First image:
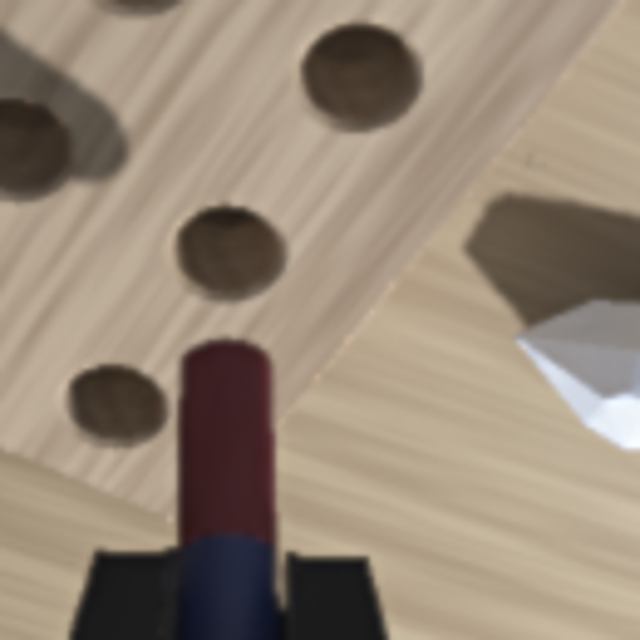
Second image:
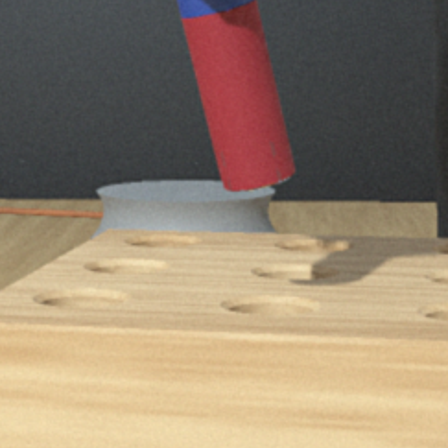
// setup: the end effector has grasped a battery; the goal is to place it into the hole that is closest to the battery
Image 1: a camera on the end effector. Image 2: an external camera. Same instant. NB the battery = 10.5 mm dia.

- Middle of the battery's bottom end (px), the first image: [225, 363]
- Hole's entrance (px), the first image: [226, 253]
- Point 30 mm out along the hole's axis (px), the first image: [224, 420]
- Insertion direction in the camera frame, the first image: [0.00, -0.61, 0.79]
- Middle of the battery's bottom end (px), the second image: [259, 181]
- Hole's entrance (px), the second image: [270, 304]
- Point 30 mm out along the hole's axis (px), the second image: [273, 95]
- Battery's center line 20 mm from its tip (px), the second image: [226, 42]
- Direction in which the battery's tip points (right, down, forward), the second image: [0.24, 0.90, 0.35]
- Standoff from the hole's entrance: 18 mm
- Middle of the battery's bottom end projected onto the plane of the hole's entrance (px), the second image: [258, 305]
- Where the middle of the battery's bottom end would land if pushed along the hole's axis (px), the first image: [226, 267]

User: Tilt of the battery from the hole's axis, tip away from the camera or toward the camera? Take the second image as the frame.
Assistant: Away

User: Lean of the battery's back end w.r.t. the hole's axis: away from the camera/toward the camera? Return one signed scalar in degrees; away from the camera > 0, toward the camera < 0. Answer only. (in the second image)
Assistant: -7

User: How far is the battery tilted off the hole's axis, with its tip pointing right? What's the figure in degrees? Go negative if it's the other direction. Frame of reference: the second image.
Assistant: 14

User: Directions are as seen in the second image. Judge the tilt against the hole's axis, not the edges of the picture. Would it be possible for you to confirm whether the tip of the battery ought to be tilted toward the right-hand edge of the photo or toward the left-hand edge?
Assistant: It ought to be tilted toward the left-hand edge.

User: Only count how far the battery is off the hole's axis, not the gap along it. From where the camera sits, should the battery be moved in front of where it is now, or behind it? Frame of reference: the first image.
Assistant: in front
